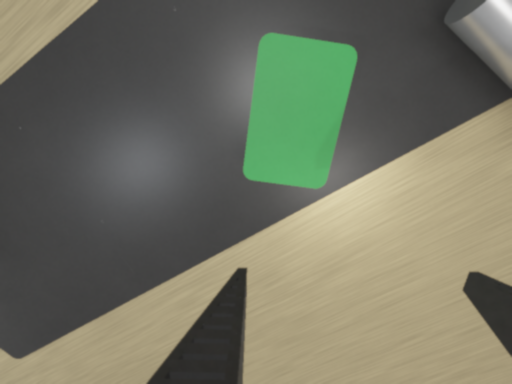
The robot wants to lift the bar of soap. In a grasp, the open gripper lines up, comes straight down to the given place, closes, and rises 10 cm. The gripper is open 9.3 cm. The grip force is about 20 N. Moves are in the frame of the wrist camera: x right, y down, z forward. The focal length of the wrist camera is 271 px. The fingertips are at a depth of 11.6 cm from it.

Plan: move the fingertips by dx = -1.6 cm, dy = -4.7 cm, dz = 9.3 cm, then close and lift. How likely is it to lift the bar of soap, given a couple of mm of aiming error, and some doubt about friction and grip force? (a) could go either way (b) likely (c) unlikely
a

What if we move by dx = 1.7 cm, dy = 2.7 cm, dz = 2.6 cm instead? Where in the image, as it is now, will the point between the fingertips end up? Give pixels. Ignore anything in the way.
[370, 313]

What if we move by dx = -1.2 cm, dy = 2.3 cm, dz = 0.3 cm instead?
[326, 328]

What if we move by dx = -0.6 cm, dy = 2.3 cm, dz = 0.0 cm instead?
[341, 333]

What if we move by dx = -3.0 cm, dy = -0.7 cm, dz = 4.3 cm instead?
[277, 243]
